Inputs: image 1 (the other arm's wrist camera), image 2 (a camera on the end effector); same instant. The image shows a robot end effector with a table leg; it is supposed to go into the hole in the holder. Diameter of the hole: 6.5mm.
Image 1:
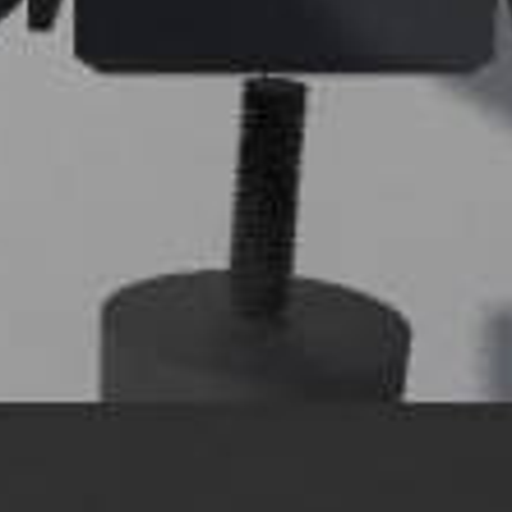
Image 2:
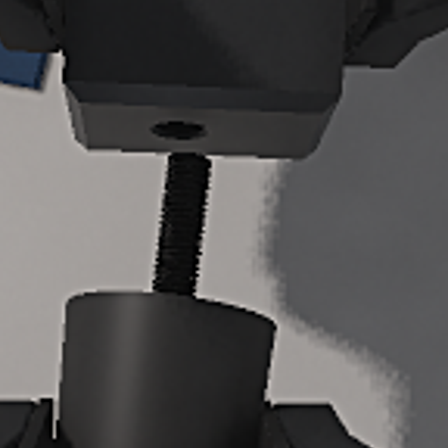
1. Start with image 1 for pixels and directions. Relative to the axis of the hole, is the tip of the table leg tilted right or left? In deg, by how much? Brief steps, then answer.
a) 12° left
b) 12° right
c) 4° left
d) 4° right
Tip at [275, 83]
20 mm back along its center line: [257, 310]
If it were straight, that would be at [274, 306]
The difference has a component of 16.9 px left
At about 11.51 px/mm, that's 16.9 / 11.51 = 1.5 mm
Its tail end leans asin(1.5 / 20) = 4° that way, so its tip points right
=> d

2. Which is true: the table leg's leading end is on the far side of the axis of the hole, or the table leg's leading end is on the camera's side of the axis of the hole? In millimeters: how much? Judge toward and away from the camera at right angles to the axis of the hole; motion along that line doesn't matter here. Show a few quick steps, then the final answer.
Image 1: tip at [275, 83], hole at [257, 46]
Image 2: tip at [190, 159], hole at [179, 130]
Let g be the gap along the axis, d the offset away from image 1's camera, and s the offset to the right in image 1
s ≈ 1.5 mm
In image 1 it looks 3.1 mm out along the axis: 0.97 g - 0.24 d = 3.1
In image 2 it looks 3.5 mm out along the axis: 0.96 g + 0.28 d = 3.5
Solving: g = 3.4 mm, d = 0.8 mm
=> 0.8 mm to the far side
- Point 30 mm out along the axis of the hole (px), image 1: [256, 382]
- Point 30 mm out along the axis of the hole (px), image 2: [169, 362]
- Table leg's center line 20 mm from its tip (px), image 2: [171, 310]
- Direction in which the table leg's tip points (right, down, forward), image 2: [0.12, -0.99, 0.10]
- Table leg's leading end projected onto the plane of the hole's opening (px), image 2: [191, 133]
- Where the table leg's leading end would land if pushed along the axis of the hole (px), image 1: [275, 44]
